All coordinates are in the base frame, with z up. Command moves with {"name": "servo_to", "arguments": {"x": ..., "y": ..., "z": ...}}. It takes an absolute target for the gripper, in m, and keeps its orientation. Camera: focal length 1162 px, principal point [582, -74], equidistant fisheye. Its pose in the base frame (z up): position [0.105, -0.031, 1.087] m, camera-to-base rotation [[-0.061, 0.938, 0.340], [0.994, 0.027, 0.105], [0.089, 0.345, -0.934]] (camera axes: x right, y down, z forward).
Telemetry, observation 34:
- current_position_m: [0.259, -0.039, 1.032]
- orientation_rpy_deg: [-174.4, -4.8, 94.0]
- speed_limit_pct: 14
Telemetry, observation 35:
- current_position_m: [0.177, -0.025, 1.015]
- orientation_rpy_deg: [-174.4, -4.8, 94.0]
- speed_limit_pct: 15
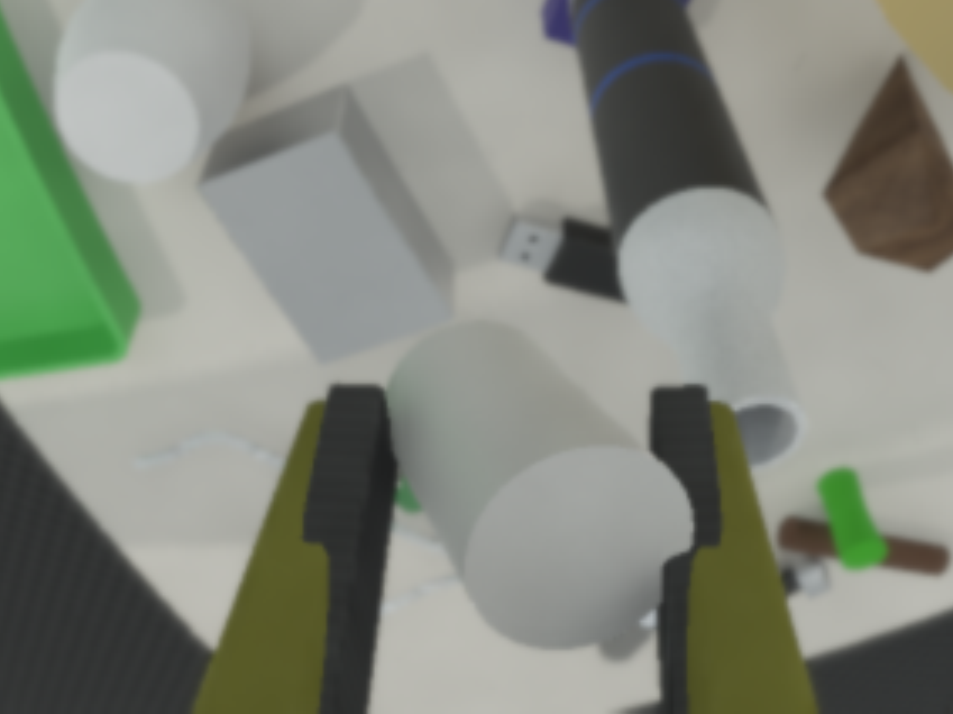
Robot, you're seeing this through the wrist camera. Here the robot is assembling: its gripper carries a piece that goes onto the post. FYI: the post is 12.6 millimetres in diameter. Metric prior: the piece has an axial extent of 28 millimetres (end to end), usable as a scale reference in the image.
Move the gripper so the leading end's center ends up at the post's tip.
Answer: {"name": "servo_to", "arguments": {"x": 0.197, "y": 0.007, "z": 1.000}}

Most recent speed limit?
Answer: 15%

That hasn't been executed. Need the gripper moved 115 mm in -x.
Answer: {"name": "servo_to", "arguments": {"x": 0.062, "y": -0.025, "z": 1.015}}

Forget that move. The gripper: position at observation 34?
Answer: [0.259, -0.039, 1.032]
